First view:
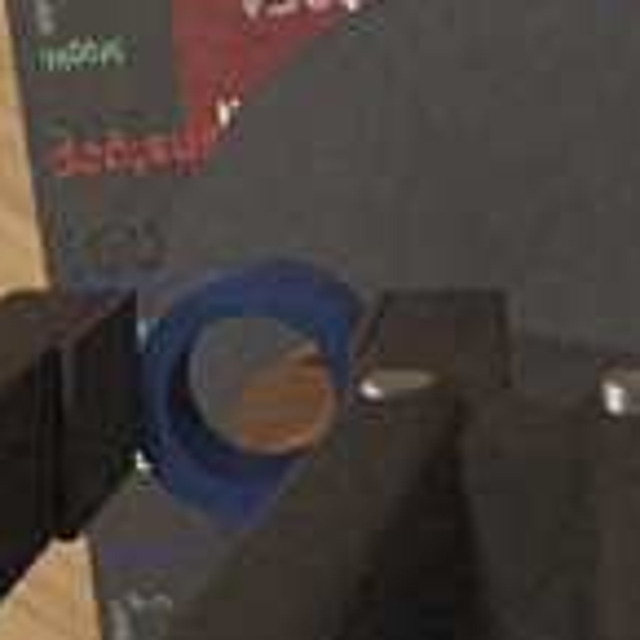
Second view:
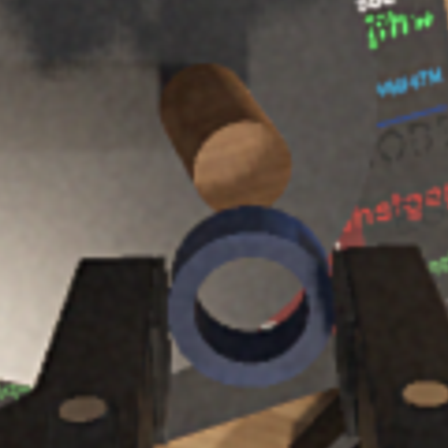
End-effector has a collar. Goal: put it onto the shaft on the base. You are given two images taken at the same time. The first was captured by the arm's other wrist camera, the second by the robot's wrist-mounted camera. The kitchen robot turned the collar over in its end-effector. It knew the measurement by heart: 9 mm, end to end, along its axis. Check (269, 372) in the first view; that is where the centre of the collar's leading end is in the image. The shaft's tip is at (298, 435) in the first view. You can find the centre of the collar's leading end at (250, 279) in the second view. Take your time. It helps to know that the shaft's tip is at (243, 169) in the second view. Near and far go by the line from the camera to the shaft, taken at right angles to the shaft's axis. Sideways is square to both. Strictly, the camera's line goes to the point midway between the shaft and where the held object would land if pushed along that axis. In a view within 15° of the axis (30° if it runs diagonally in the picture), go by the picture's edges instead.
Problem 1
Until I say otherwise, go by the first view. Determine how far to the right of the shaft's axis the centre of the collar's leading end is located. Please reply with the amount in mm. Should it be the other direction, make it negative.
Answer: 2.8
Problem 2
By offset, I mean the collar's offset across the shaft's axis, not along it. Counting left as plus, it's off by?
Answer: -2.8 mm
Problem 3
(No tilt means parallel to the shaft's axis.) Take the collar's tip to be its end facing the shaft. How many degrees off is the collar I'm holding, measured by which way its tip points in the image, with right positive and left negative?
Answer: -12.7°
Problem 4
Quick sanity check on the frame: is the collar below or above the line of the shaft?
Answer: Above
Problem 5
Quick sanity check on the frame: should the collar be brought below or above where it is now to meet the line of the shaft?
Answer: Below
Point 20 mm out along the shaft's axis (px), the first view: (209, 497)
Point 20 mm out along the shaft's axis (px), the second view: (281, 229)
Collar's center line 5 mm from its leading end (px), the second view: (250, 296)
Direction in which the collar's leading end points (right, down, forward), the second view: [-0.02, -0.24, 0.97]
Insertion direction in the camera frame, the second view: [-0.25, -0.24, 0.94]
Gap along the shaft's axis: 13.6 mm
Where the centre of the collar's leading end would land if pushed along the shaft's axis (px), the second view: (226, 235)
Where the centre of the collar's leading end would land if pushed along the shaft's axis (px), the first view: (325, 338)
